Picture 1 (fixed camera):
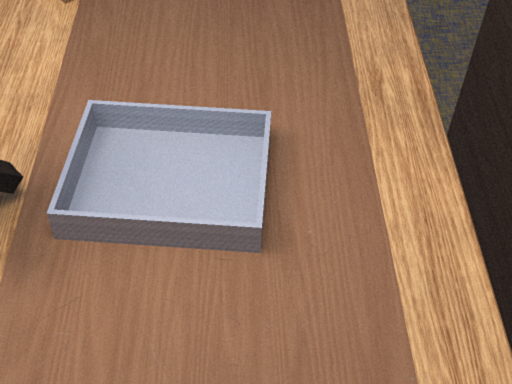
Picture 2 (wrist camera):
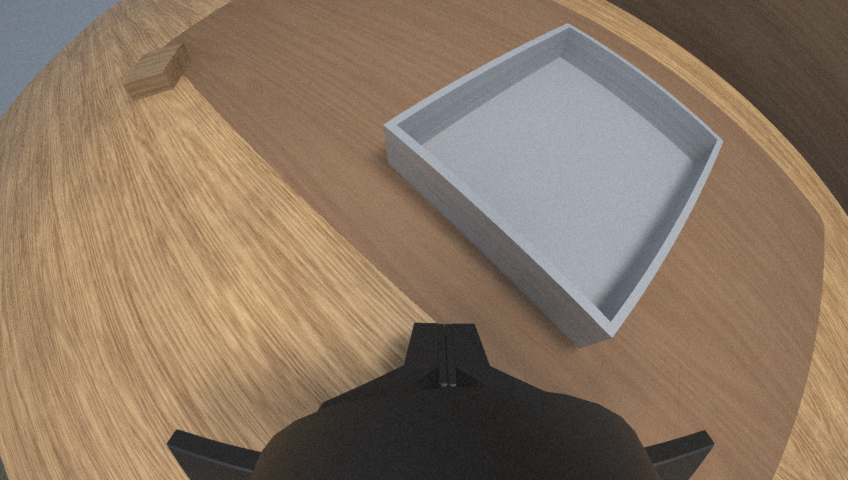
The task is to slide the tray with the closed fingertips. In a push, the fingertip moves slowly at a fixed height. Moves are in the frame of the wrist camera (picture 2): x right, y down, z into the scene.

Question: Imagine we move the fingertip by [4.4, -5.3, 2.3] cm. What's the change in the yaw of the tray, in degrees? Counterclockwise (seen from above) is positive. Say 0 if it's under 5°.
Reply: 0
